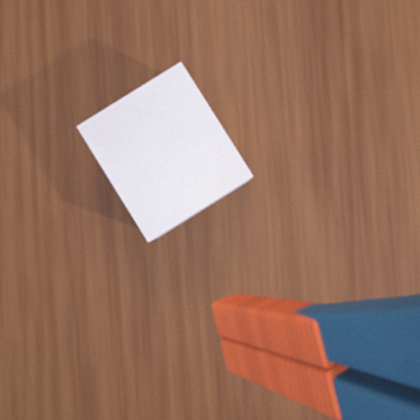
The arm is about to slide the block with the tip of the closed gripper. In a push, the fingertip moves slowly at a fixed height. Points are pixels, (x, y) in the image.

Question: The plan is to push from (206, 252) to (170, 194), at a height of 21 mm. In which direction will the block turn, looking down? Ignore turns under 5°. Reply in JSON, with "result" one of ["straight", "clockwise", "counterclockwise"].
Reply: {"result": "clockwise"}
